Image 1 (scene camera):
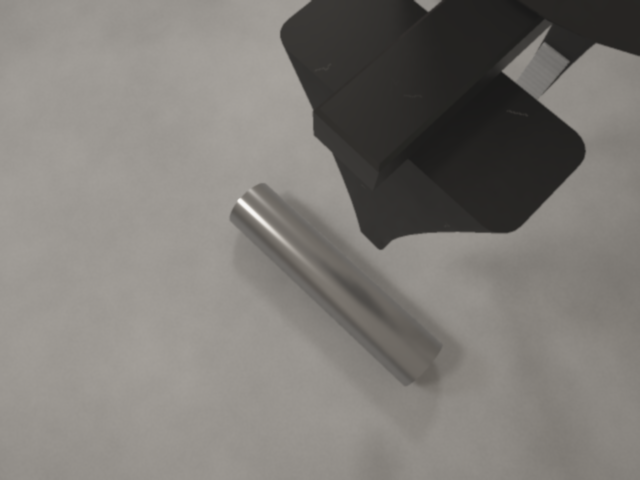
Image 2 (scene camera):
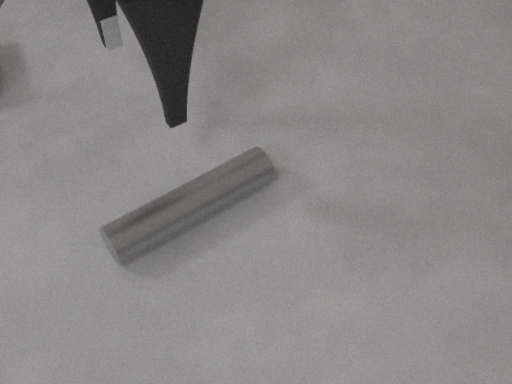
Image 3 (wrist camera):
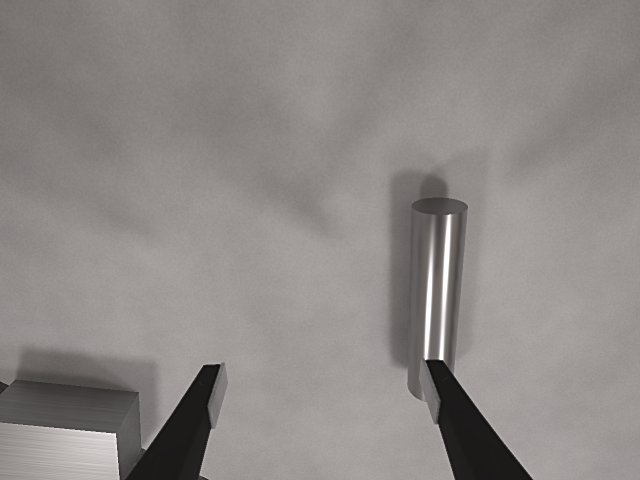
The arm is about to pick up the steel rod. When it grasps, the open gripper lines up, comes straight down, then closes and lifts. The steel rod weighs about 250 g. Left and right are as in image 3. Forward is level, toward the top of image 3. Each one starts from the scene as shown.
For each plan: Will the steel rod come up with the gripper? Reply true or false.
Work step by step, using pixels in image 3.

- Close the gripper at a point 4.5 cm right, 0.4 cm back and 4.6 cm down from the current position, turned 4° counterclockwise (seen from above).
Open fingertips: [351, 309] and [496, 298]
Their height above the table: 0.9 cm
Way in: clear.
The fingers overlap it by 1.2 cm from their tips.
Width at the pads: 2.0 cm
Once gripped, the pads press on it head-on.
Weight: about 250 g
Center of mass: [433, 305], 0.0 cm horizontally from the middle of where it's gripped
The pads can hold that.
Answer: true

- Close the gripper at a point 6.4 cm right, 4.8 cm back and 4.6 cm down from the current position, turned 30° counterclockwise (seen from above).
Open fingertips: [393, 407] and [514, 353]
Their height above the table: 0.9 cm
Way in: clear.
The fingers overlap it by 1.2 cm from their tips.
They only catch its edge, so the first finger pushes it aside.
Answer: false
